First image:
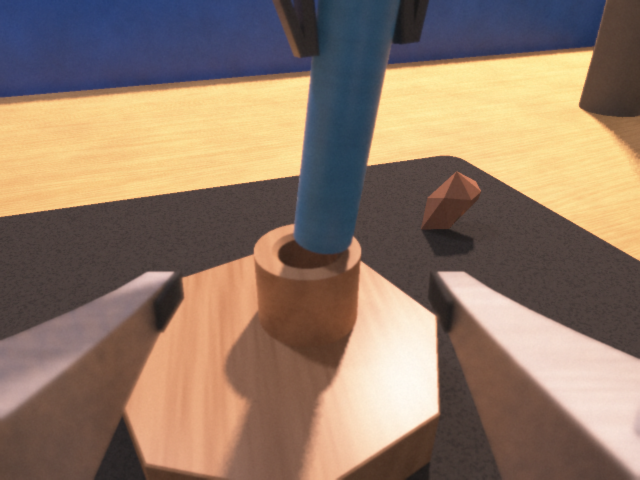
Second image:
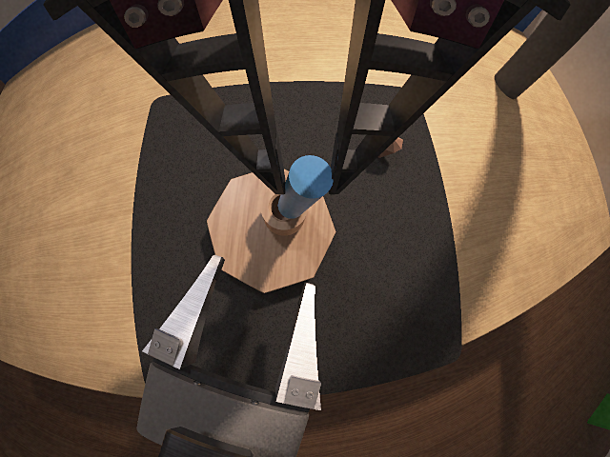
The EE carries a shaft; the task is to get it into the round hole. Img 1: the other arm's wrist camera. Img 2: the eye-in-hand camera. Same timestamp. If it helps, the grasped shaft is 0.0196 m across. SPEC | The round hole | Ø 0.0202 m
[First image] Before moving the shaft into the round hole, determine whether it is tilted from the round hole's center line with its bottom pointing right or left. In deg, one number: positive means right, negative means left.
-7
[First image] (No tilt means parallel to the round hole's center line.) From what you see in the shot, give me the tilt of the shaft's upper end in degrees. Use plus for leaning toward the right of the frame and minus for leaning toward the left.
7°
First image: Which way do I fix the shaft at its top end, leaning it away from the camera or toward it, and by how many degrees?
Away from the camera, 5°
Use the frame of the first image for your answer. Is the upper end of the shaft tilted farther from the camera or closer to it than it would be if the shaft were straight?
closer
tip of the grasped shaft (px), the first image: (322,235)
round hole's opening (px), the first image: (307,248)
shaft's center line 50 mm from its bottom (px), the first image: (346,84)
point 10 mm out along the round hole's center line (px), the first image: (307,222)
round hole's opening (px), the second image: (284,206)
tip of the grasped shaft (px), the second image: (291,205)
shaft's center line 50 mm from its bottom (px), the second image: (301,190)
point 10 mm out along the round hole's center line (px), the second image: (284,202)
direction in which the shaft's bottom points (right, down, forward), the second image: [-0.17, 0.10, 0.98]
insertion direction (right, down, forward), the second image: [-0.08, 0.21, 0.97]
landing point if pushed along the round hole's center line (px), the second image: (291,207)
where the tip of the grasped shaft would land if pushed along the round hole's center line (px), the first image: (322,247)
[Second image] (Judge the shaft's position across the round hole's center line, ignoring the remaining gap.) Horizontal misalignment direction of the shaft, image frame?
right
